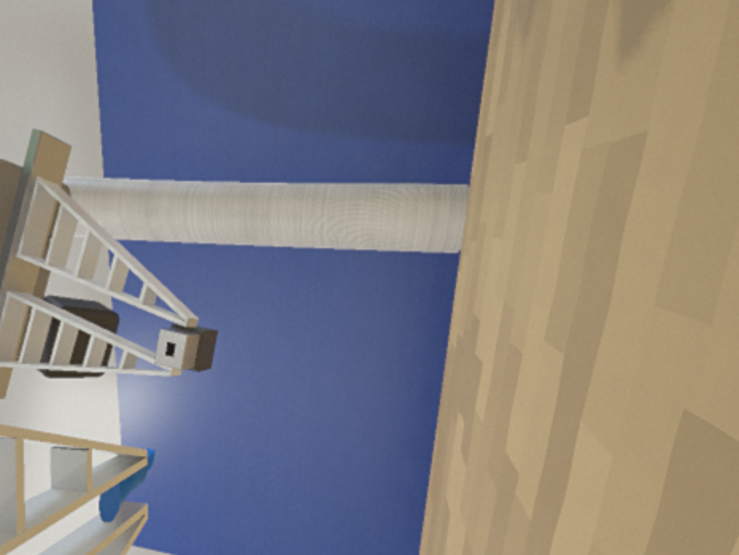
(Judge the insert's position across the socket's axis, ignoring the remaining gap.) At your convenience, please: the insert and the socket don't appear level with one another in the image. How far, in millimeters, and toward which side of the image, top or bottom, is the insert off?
Toward the bottom, 28 mm

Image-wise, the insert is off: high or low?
Low

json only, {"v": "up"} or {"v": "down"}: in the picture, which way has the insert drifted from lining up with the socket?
{"v": "down"}

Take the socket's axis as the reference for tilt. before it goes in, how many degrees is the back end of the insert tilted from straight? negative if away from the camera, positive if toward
+11.7°

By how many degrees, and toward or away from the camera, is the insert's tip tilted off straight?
11.7 degrees, away from the camera.

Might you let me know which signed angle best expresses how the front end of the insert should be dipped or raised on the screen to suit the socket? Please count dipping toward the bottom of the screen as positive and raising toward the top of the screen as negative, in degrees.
+4.4°
